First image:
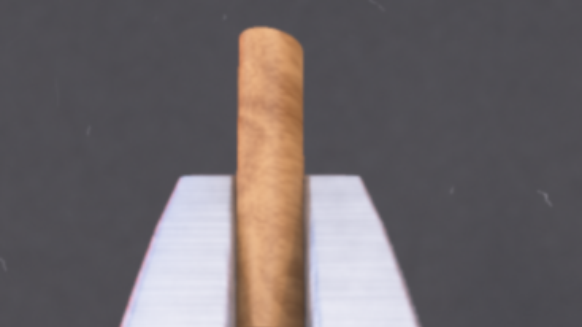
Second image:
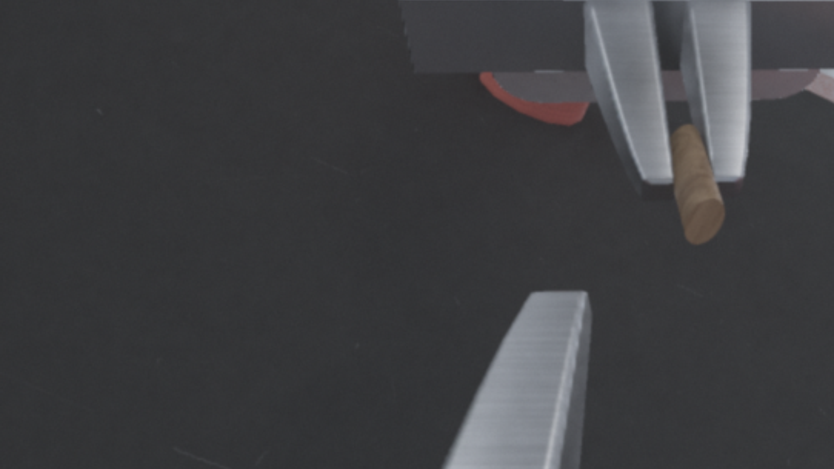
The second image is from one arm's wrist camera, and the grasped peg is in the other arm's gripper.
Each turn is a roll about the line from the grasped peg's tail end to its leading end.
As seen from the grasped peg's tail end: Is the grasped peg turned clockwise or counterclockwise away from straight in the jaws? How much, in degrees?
Counterclockwise, 25 degrees

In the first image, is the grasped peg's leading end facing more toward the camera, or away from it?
Away
